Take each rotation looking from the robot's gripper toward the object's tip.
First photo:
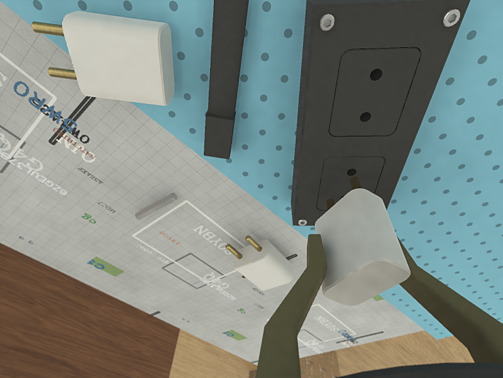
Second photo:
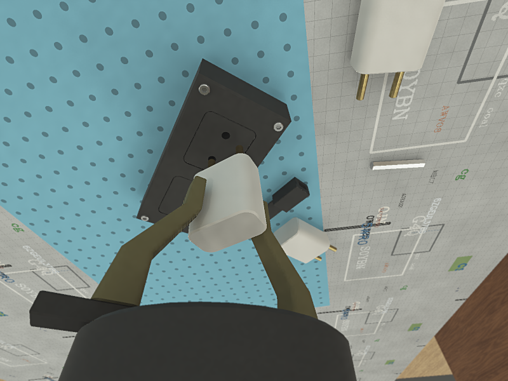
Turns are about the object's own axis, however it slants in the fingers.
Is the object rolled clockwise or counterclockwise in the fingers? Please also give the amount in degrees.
32 deg clockwise

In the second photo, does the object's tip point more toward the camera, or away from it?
Away
